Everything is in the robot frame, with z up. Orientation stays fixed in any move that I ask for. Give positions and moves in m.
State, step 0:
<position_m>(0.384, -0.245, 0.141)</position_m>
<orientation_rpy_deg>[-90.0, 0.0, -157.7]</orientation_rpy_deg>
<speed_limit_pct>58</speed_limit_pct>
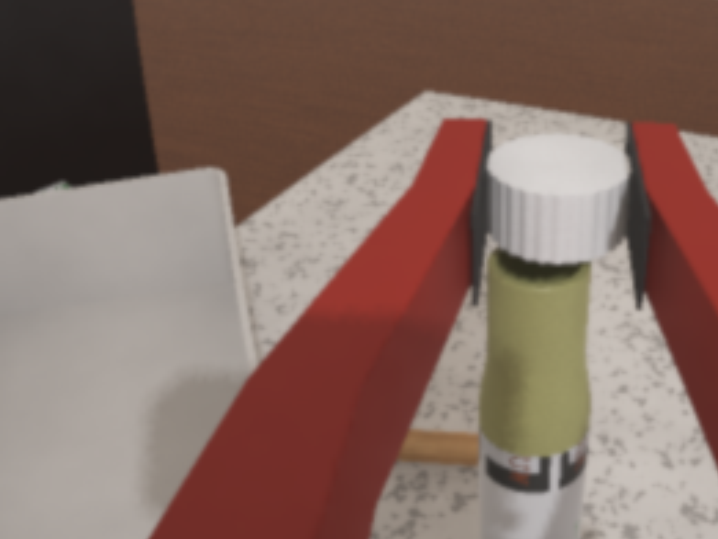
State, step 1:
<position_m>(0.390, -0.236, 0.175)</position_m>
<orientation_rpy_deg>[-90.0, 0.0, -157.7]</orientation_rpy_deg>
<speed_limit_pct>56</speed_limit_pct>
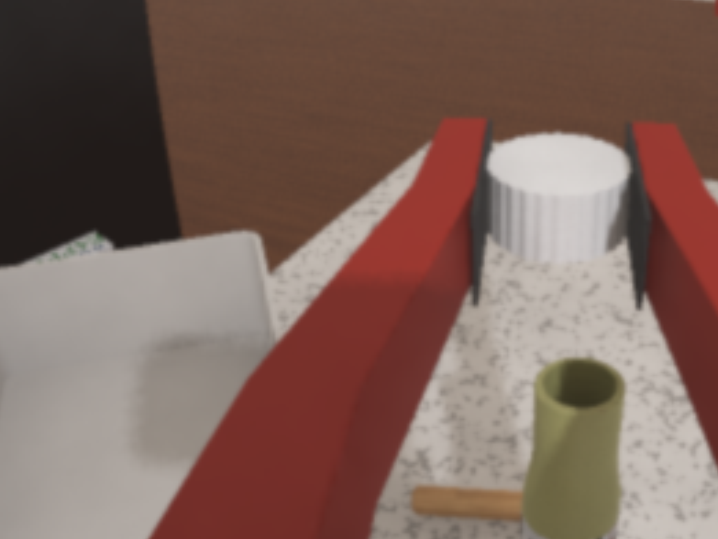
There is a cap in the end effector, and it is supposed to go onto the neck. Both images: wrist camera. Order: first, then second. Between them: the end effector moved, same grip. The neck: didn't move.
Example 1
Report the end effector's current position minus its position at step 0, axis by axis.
(0.006, 0.009, 0.034)
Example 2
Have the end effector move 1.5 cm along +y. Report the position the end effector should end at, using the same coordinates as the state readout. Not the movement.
(0.390, -0.221, 0.175)
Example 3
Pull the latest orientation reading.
[-90.0, 0.0, -157.7]
